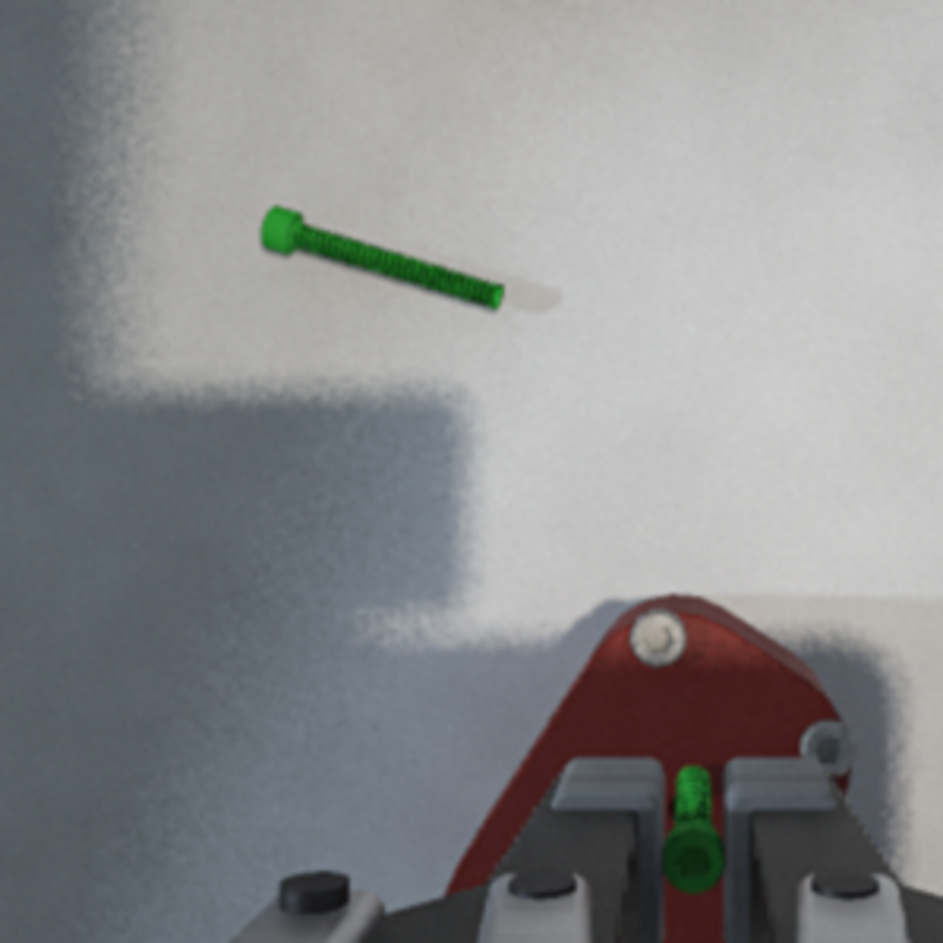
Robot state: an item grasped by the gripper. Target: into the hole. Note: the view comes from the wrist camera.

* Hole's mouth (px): [687, 809]
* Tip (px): [693, 781]
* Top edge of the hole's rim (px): [687, 790]
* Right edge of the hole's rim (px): [706, 809]
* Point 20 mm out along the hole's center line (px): [686, 857]
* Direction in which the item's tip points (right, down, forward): [0.00, 0.00, 1.00]

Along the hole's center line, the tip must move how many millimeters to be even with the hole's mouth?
Unclear when looking along the axis: probably 0 to 8 mm. A side view would help.
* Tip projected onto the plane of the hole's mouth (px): [693, 778]
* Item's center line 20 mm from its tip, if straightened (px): [693, 825]

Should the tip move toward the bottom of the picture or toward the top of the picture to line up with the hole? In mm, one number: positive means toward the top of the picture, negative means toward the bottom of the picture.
-4

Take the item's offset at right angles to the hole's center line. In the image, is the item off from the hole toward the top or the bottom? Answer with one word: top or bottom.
top

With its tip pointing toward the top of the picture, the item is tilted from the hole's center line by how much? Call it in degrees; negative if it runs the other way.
0

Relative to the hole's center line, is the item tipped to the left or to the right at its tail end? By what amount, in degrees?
0°
